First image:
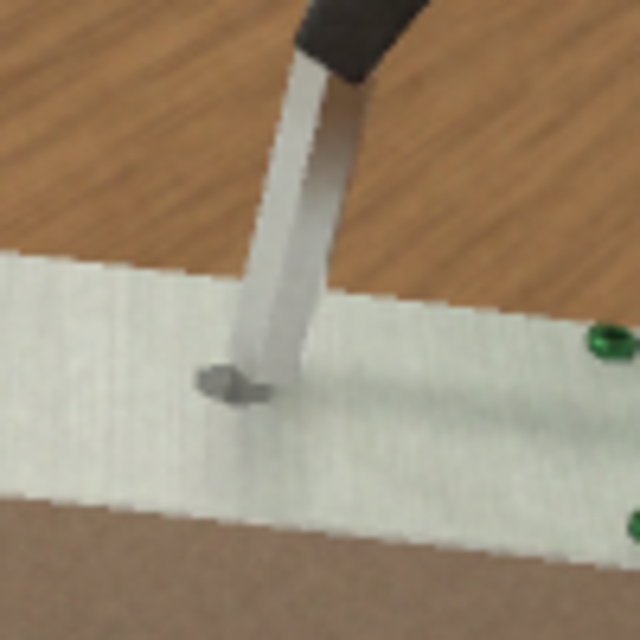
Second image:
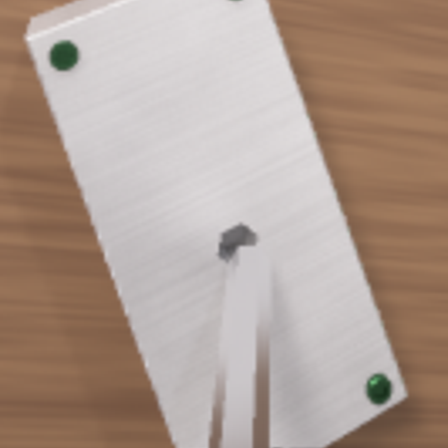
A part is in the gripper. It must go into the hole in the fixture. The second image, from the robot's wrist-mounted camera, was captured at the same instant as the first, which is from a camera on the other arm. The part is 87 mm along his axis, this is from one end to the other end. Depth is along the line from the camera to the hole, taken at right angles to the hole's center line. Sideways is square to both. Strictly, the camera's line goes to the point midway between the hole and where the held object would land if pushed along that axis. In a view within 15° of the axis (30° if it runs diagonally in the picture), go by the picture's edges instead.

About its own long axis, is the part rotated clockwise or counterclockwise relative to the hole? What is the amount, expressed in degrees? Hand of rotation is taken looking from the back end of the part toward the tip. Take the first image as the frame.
Clockwise, 18 degrees

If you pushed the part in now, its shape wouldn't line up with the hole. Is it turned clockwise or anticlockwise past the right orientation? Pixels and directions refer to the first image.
It's turned clockwise past it.
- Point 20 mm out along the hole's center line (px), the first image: [263, 200]
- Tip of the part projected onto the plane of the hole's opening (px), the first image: [261, 383]

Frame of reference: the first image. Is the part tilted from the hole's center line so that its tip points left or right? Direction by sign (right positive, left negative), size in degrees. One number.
-3

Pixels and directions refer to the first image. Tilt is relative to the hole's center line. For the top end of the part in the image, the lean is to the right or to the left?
right
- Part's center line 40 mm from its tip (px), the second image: [240, 421]
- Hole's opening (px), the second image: [237, 245]
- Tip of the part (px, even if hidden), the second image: [249, 261]
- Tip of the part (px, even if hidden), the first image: [265, 360]
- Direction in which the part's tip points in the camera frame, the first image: [-0.04, 0.61, 0.79]

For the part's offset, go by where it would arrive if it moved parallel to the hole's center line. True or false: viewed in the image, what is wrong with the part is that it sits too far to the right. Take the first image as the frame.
True

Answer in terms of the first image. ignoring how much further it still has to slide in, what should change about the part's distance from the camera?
make it closer

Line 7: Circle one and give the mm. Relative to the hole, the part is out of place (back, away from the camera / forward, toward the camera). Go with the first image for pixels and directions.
Back, away from the camera, 1.1 mm
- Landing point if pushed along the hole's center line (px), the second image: [246, 256]

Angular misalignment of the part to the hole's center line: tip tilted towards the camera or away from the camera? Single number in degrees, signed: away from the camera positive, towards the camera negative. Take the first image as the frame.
17

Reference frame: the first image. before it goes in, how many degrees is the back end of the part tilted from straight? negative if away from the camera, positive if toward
+17°
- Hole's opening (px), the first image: [233, 384]
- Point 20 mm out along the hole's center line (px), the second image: [263, 292]

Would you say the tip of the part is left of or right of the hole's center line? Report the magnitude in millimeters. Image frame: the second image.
Right, 0.4 mm
